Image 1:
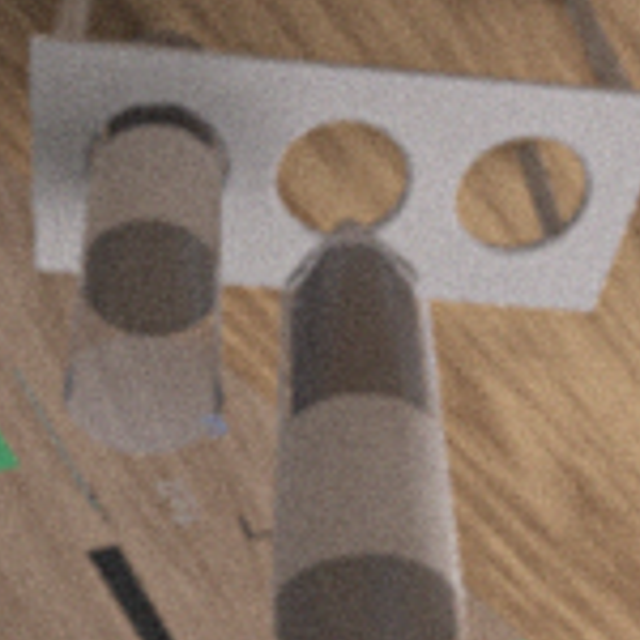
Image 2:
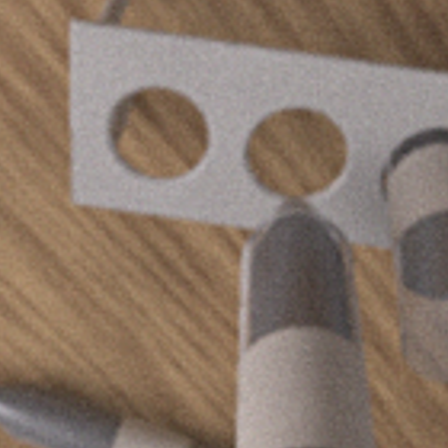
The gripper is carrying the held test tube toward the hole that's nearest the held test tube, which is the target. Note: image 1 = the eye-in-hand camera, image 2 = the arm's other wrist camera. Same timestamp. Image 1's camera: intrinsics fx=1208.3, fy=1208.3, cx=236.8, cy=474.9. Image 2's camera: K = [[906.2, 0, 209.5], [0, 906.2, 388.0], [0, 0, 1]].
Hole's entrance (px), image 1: [341, 182]
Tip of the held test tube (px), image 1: [350, 232]
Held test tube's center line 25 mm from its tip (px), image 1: [354, 324]
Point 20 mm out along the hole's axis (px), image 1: [350, 249]
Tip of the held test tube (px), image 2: [294, 206]
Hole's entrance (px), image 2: [297, 157]
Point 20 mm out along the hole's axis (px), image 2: [295, 202]
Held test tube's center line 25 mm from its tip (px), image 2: [297, 275]
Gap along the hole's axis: 18 mm
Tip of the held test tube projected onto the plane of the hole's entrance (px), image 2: [296, 165]
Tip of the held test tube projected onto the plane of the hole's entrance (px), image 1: [342, 172]
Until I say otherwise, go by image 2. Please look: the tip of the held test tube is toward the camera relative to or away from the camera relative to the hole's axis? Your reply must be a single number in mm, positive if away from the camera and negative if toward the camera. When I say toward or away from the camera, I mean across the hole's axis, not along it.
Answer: 2
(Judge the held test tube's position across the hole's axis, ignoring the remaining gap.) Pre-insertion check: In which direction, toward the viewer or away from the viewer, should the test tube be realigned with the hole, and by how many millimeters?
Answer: Toward the viewer, 2 mm
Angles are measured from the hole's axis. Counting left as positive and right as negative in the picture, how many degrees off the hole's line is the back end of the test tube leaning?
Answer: -3.1°
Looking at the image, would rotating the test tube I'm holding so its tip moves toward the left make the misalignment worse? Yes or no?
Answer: Yes
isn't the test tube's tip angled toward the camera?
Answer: yes
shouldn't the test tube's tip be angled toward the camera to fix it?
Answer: no
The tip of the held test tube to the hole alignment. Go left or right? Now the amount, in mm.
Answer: 0 mm
